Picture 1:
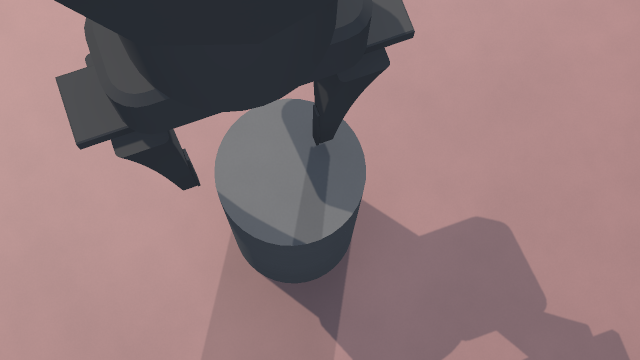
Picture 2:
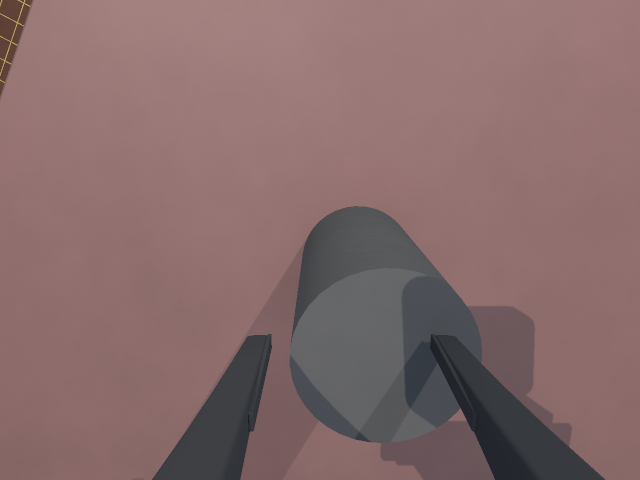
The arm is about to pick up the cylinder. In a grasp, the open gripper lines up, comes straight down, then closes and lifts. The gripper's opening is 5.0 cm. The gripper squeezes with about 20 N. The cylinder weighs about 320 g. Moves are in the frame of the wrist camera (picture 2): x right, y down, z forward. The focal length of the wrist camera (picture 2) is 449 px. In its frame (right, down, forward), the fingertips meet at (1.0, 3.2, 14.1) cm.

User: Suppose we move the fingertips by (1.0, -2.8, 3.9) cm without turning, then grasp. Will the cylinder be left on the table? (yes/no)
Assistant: yes

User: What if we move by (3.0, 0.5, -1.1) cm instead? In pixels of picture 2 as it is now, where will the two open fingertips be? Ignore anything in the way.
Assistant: (370, 368) and (542, 368)

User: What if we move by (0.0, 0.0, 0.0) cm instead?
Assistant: (270, 340) and (428, 340)

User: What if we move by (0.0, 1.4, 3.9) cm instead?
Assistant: (282, 353) and (406, 353)

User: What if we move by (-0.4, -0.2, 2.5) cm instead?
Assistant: (268, 320) and (402, 320)

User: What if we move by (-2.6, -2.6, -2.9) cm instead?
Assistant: (156, 261) and (355, 261)

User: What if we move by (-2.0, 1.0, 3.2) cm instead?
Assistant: (229, 348) and (358, 348)

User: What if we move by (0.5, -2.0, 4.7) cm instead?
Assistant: (294, 269) and (413, 269)

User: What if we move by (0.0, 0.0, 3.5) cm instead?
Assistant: (281, 320) and (408, 320)
